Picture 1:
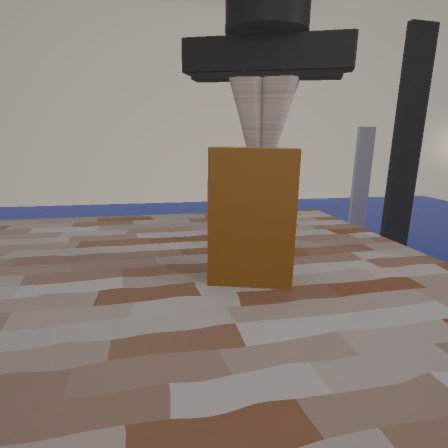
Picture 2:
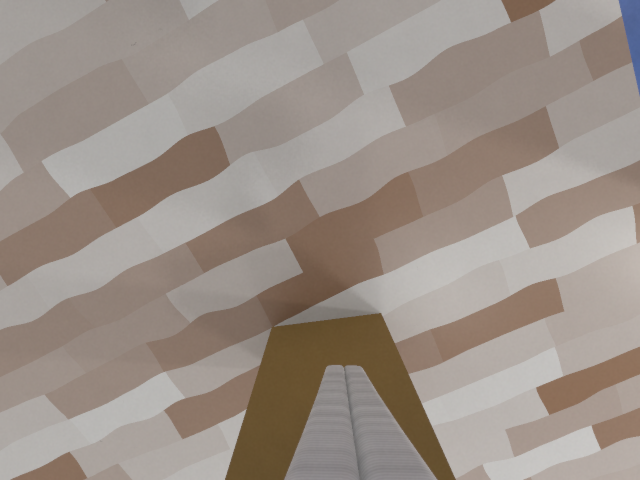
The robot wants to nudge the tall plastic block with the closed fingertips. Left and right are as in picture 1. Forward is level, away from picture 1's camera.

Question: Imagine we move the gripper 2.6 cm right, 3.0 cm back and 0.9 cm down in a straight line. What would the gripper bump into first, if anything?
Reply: The tall plastic block
